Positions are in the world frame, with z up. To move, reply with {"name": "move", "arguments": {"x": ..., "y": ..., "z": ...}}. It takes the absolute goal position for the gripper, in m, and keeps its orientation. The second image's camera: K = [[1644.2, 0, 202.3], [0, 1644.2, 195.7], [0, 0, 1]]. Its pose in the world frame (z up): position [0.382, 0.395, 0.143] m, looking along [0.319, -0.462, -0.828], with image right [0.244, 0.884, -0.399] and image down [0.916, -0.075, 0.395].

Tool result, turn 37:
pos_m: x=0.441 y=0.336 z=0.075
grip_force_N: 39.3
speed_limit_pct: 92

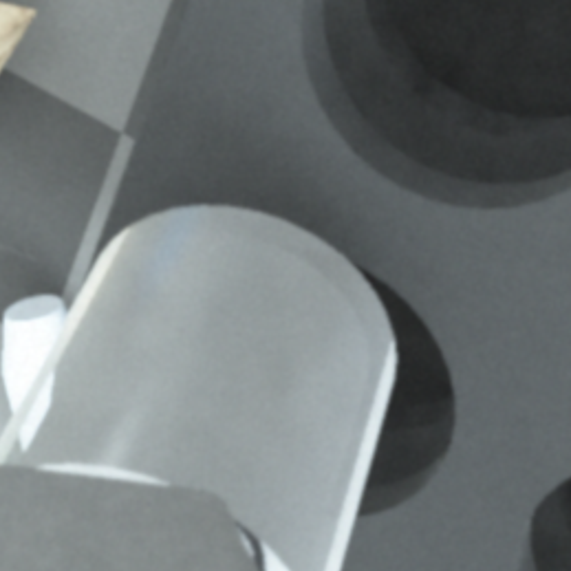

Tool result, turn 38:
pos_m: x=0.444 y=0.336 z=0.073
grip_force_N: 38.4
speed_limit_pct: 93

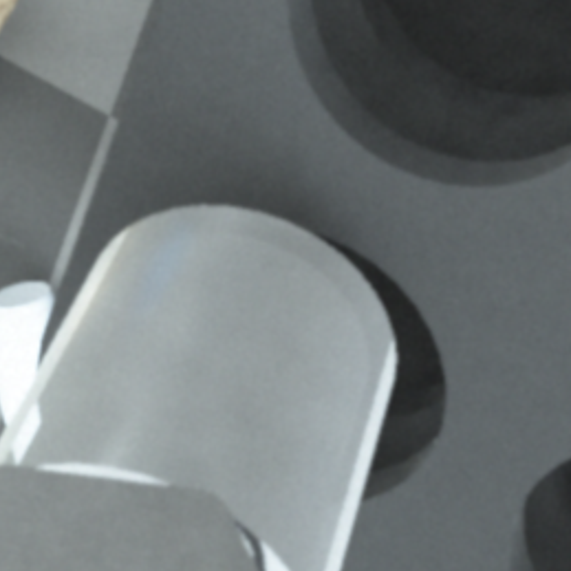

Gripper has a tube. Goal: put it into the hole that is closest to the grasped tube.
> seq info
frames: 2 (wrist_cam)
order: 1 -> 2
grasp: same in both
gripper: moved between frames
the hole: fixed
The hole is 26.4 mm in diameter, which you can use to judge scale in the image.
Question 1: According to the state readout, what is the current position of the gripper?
x=0.444 y=0.336 z=0.073
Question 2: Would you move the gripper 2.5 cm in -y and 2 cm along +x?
{"name": "move", "arguments": {"x": 0.464, "y": 0.311, "z": 0.073}}
